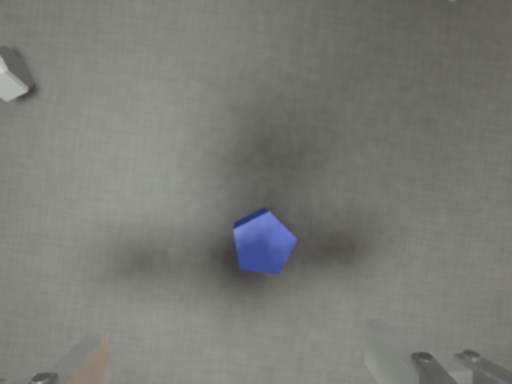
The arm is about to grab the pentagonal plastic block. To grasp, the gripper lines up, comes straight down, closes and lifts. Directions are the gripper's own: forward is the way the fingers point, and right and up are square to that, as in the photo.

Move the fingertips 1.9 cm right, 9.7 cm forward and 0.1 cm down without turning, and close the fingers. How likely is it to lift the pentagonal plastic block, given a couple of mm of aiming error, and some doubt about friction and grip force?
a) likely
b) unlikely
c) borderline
c

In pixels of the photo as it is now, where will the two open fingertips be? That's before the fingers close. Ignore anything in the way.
(192, 278) and (336, 272)
